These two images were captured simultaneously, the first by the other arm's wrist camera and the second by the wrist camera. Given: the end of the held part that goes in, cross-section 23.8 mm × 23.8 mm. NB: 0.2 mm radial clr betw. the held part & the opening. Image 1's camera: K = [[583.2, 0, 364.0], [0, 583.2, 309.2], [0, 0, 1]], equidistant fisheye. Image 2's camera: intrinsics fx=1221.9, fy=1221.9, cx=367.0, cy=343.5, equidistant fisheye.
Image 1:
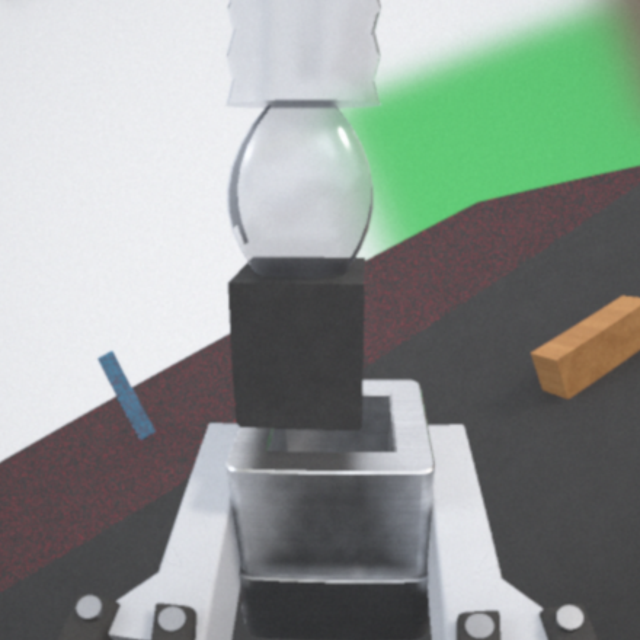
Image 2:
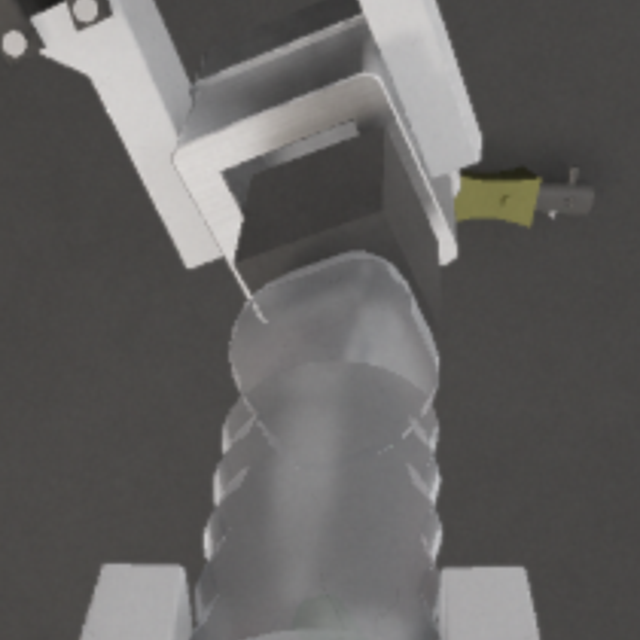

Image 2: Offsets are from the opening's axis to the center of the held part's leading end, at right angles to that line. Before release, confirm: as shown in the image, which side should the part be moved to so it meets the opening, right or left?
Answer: Left
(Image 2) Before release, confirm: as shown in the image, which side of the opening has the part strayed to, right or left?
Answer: Right
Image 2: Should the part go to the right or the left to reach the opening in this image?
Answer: The left
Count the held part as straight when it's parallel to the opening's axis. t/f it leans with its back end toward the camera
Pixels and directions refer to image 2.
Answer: false
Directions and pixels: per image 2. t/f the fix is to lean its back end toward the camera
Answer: true
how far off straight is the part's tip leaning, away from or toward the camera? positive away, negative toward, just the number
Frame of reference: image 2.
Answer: -3°
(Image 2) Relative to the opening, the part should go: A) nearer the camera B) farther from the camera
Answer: B
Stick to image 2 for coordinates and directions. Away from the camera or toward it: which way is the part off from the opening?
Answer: toward
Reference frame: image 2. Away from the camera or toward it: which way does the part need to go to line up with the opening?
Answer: away
